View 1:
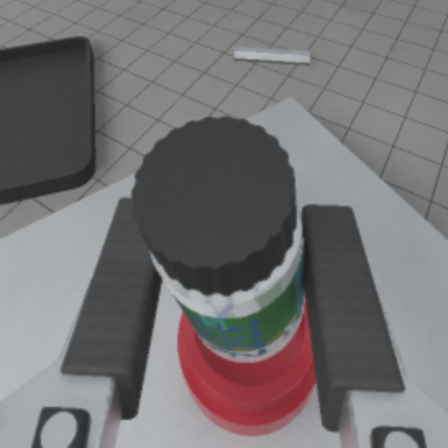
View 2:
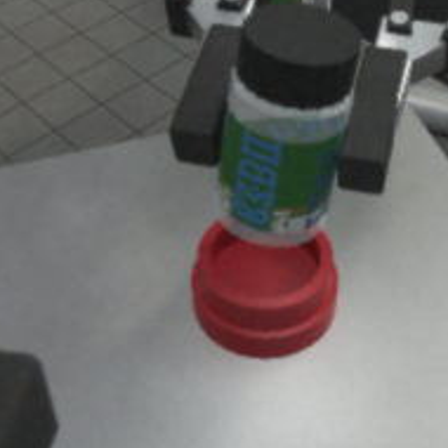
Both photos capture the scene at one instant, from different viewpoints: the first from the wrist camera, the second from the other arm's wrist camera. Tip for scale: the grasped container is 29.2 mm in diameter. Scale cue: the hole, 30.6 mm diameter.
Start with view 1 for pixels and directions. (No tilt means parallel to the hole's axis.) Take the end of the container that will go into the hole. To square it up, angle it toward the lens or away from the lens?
Toward the lens

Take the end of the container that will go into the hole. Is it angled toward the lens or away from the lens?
Away from the lens

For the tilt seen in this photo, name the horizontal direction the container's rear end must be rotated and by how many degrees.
Right, 6°

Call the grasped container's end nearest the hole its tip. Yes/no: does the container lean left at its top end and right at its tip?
yes

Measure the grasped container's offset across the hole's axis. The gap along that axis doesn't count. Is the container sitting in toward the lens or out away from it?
in

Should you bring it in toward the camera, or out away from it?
Out away from it
